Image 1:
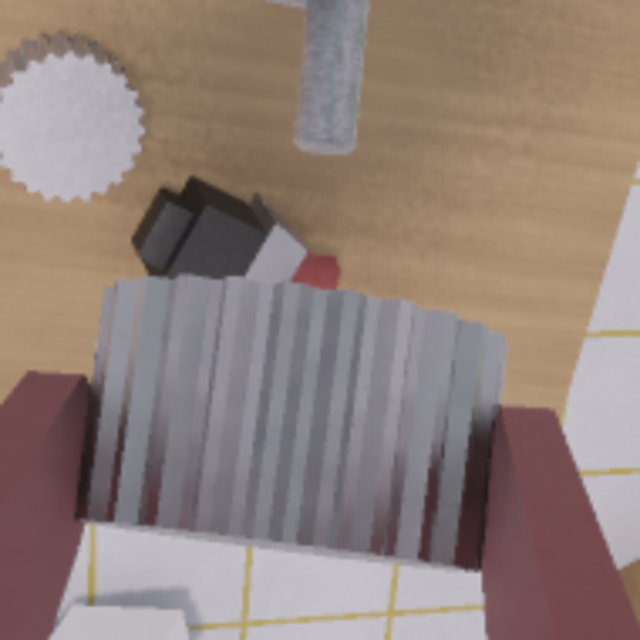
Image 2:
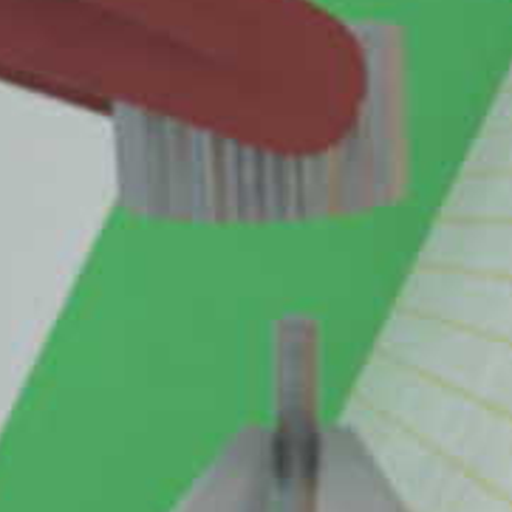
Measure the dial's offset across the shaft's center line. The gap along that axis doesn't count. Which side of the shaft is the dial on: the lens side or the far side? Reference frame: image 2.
the lens side

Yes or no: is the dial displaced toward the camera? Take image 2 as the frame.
Yes

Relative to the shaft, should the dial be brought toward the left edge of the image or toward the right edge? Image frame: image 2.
It should be brought toward the right edge.

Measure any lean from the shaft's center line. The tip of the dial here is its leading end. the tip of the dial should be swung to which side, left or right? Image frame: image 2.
left

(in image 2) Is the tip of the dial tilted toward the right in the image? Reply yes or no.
yes

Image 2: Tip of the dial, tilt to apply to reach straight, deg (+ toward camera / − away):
3°

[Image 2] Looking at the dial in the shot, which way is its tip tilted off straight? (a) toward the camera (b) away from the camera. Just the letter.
b

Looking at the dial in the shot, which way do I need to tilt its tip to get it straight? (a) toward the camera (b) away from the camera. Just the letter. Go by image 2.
a
